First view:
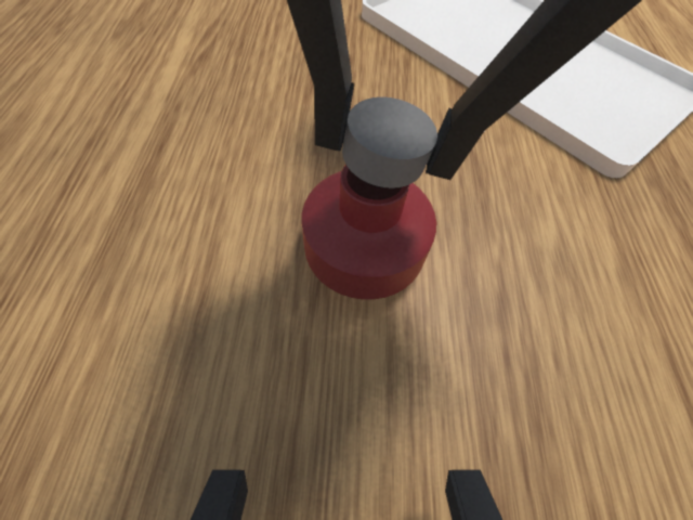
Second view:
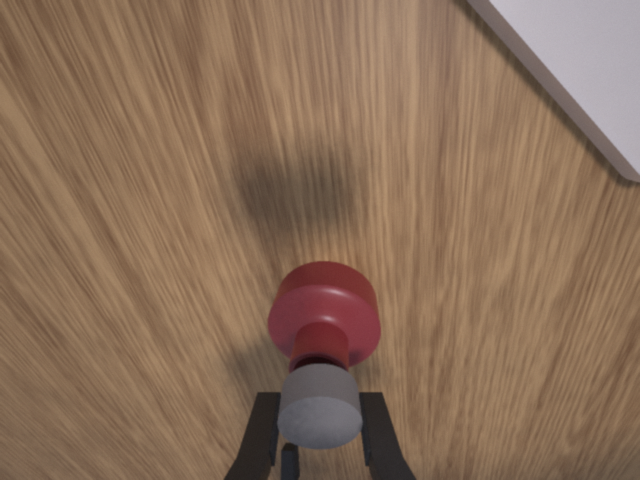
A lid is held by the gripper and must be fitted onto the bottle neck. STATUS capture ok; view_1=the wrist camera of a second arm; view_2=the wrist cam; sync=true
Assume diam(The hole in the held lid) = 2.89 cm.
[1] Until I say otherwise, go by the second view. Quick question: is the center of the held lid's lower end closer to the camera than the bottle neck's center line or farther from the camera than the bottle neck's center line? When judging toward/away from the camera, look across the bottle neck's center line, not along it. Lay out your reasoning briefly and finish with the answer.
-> The second view: leading end at (319,390), bottle neck at (318,373)
The first view: leading end at (383,156), bottle neck at (375,177)
Let g be the gap along the axis, d the offset away from the second view's camera, and s the offset to the right in the second view
s ≈ 1.6 mm
In the second view it looks 6.0 mm out along the axis: 0.81 g + 0.59 d = 6.0
In the first view it looks 8.1 mm out along the axis: 0.69 g - 0.72 d - 0.09 s = 8.1
Solving: g = 9.3 mm, d = -2.6 mm
Answer: closer
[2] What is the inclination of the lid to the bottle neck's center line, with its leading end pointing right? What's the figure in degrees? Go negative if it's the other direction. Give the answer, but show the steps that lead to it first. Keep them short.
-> Leading end at (319,390)
10 mm back along its center line: (319,414)
If it were straight, that would be at (317,414)
The difference has a component of 2.5 px right
At about 2.59 px/mm, that's 2.5 / 2.59 = 1.0 mm
Its back end leans asin(1.0 / 10) = 6° that way, so its leading end points left
Answer: -6
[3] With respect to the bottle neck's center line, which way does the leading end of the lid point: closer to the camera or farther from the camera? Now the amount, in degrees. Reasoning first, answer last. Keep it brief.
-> Leading end at (319,390)
10 mm back along its center line: (319,414)
If it were straight, that would be at (317,414)
The difference has a component of 0.7 px closer to the camera
At about 1.54 px/mm, that's 0.7 / 1.54 = 0.5 mm
Its back end leans asin(0.5 / 10) = 3° that way, so its leading end points farther from the camera
Answer: farther, 3°
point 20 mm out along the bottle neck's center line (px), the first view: (381,137)
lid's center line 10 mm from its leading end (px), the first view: (390,135)
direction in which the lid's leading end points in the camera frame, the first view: [-0.14, 0.51, 0.85]
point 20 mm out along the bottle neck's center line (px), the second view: (312,419)
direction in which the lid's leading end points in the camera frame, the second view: [0.00, -0.42, 0.91]
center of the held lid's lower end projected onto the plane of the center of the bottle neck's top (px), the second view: (322,370)
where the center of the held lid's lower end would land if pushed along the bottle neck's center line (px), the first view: (380,173)
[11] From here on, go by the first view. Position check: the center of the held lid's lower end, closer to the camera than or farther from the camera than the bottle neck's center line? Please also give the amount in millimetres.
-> farther, 2.4 mm
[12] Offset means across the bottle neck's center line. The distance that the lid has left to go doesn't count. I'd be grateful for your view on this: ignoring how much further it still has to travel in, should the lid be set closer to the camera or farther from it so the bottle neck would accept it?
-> closer
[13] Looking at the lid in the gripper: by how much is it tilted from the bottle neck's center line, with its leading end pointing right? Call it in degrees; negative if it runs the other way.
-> -6
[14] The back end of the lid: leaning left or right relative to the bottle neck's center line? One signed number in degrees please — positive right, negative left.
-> 6
